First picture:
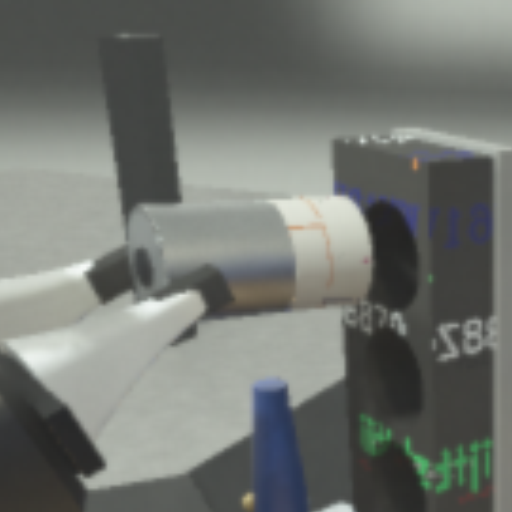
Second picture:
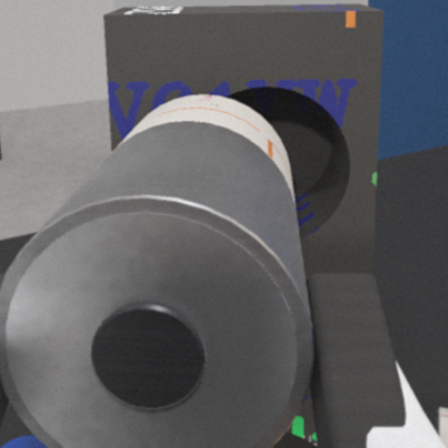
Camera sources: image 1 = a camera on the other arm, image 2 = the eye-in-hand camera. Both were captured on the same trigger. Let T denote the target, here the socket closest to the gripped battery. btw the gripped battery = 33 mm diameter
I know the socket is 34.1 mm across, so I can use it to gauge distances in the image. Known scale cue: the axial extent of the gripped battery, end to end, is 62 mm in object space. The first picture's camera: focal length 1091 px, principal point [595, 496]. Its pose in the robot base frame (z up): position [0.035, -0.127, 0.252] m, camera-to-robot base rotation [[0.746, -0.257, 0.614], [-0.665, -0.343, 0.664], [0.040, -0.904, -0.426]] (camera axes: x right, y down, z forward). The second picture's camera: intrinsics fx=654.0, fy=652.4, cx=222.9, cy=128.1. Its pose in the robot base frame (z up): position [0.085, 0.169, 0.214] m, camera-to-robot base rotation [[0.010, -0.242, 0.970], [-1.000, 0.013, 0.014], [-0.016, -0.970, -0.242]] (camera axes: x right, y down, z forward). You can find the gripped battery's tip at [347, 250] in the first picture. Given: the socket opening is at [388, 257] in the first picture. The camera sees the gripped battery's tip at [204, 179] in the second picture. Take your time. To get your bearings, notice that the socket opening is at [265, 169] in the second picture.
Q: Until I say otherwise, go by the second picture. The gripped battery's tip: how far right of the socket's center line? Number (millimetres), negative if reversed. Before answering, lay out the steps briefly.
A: Leading end at [204, 179], socket at [265, 169]
Gap along the axis ≈ 7.1 mm
Pushed straight in, it lands at [205, 168]
Its miss has a component of 59.9 px left
Scale that way ≈ 4.94 px/mm
Offset = 59.9 / 4.94 = 12.1 mm
Final answer: -12.1

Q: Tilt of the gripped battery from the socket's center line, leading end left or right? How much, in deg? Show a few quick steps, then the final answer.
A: Leading end at [204, 179]
50 mm back along its center line: [165, 301]
If it were straight, that would be at [190, 313]
The difference has a component of 23.6 px left
At about 8.5 px/mm, that's 23.6 / 8.5 = 2.8 mm
Its tail end leans asin(2.8 / 50) = 3° that way, so its leading end points right
Final answer: 3 degrees right

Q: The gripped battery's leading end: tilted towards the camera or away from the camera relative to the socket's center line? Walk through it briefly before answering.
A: Leading end at [204, 179]
50 mm back along its center line: [165, 301]
If it were straight, that would be at [190, 313]
The difference has a component of 12.7 px towards the camera
At about 7.68 px/mm, that's 12.7 / 7.68 = 1.7 mm
Its tail end leans asin(1.7 / 50) = 2° that way, so its leading end points away from the camera
Final answer: Away

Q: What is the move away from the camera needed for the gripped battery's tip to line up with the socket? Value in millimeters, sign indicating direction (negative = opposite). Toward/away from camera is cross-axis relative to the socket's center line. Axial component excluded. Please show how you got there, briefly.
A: The second picture: leading end at [204, 179], socket at [265, 169]
The first picture: leading end at [347, 250], socket at [388, 257]
Let g be the gap along the axis, d the offset away from the second picture's camera, and s the offset to the right in the second picture
s ≈ -12.1 mm
In the second picture it looks -0.3 mm out along the axis: 0.31 g + 0.94 d + 0.14 s = -0.3
In the first picture it looks 12.0 mm out along the axis: 0.86 g + 0.12 d - 0.5 s = 12.0
Solving: g = 7.0 mm, d = -0.8 mm
Final answer: +0.8
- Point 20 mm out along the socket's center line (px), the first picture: [330, 265]
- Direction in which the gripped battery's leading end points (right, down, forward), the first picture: [0.78, -0.21, 0.59]
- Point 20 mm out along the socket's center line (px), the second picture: [272, 204]
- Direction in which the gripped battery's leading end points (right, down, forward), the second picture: [0.06, -0.21, 0.98]
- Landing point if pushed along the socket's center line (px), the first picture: [367, 248]
